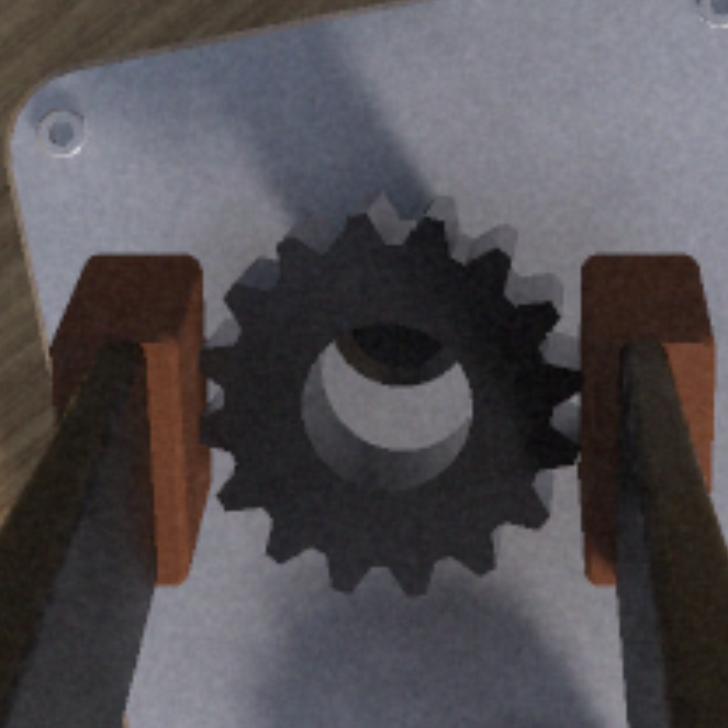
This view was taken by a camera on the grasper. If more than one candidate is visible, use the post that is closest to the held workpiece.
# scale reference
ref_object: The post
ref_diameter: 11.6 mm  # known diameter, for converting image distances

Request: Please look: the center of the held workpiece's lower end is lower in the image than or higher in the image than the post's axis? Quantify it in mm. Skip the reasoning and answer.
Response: lower, 4.2 mm

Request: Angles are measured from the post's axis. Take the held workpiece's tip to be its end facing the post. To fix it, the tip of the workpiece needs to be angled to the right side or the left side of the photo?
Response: It needs to be angled to the left side.

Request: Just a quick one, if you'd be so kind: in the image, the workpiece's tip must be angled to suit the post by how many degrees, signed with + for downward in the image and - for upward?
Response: +5°

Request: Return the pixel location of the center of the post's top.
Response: (400, 315)

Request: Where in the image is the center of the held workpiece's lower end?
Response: (401, 372)

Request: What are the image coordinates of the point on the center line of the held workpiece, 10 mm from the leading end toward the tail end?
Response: (390, 400)

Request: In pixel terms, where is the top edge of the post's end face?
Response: (400, 262)

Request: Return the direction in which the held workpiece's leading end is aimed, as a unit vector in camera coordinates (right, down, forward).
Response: [0.05, -0.14, 0.99]

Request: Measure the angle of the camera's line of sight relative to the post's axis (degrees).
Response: 6°

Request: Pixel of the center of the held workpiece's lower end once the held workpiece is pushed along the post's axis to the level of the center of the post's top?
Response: (402, 370)

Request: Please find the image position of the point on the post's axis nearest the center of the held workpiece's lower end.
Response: (400, 317)

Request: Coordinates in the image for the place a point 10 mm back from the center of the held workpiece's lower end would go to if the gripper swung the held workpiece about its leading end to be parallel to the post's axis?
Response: (396, 389)

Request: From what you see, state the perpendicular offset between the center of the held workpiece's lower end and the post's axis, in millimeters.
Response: 4.3 mm
